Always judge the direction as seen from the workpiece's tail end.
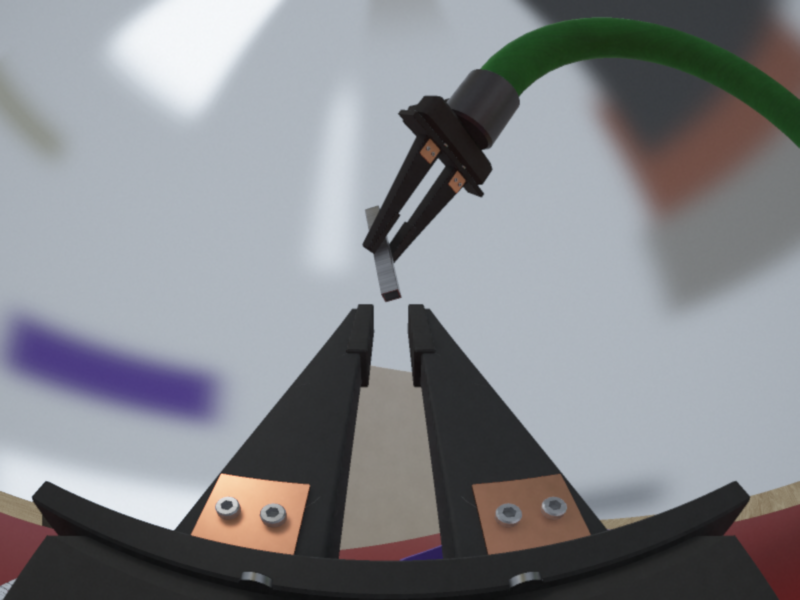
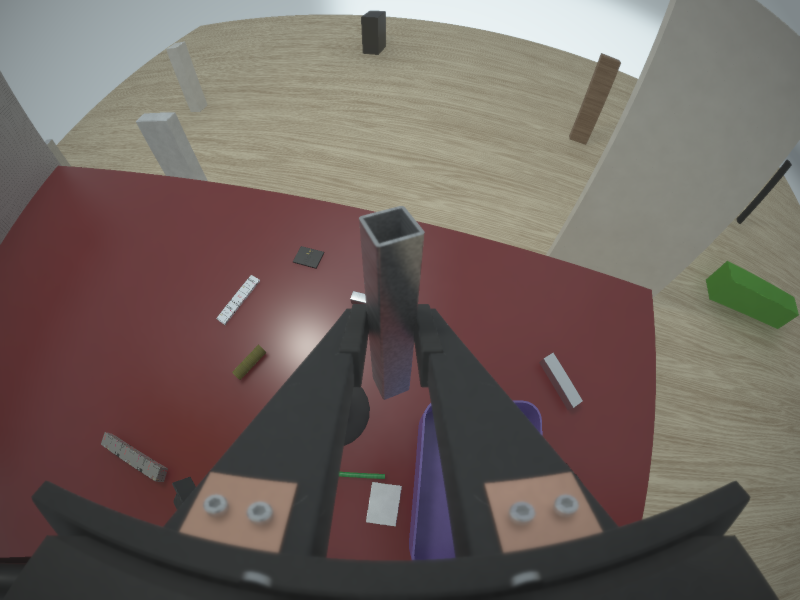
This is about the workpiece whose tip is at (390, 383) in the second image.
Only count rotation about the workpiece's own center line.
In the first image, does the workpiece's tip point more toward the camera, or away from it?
toward

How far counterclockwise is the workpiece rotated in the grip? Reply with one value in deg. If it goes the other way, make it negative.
23.7
